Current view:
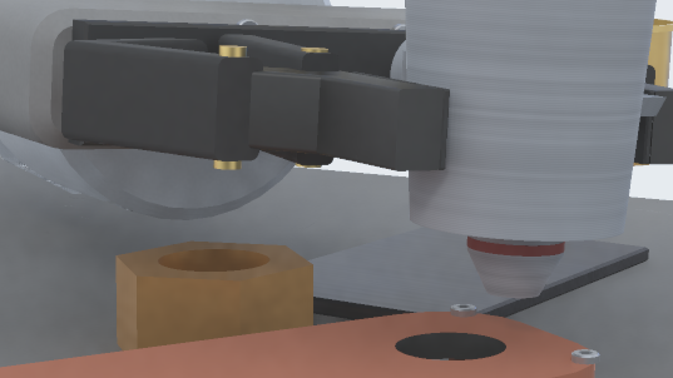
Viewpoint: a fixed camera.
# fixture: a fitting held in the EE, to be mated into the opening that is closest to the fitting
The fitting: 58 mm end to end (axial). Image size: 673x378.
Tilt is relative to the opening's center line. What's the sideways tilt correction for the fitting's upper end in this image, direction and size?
Left, 2°
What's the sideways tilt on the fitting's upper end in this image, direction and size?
Right, 2°
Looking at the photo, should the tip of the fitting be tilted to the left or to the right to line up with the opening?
To the right.
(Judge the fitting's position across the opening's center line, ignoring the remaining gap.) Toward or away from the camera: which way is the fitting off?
Away from the camera
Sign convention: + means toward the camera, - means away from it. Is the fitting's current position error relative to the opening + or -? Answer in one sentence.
The error is -.
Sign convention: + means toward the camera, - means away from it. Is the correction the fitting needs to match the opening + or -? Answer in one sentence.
The correction is +.
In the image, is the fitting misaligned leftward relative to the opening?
No
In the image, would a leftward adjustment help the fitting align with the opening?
Yes
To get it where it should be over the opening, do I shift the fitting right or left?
left
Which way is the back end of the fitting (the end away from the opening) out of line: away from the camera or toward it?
Away from the camera
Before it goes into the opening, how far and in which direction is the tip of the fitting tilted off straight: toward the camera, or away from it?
2° toward the camera
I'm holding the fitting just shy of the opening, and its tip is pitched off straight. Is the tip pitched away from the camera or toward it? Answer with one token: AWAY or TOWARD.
TOWARD
